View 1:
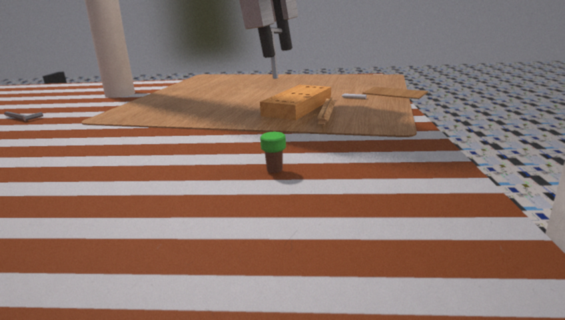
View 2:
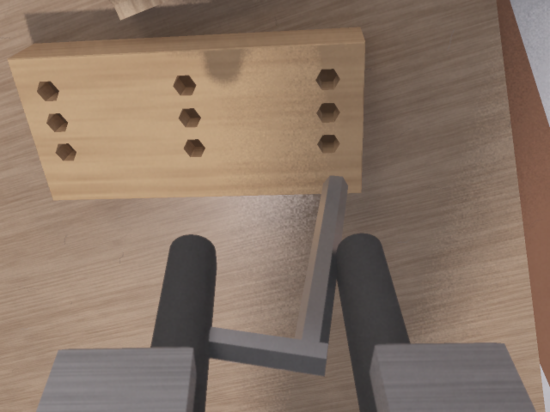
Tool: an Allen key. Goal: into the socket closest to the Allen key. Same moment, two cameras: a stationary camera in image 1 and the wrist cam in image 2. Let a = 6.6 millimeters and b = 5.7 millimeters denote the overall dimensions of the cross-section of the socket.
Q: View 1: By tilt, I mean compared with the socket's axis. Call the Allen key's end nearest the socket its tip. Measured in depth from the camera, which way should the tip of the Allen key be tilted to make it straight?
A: Away from the camera
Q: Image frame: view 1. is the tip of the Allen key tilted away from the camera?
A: no
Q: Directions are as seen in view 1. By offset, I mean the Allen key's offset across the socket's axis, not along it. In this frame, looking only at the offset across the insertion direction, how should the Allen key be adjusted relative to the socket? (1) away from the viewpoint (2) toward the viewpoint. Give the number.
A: 1
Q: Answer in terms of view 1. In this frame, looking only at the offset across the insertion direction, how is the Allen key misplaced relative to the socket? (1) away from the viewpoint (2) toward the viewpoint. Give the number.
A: 2
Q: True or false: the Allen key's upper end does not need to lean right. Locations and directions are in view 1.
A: false
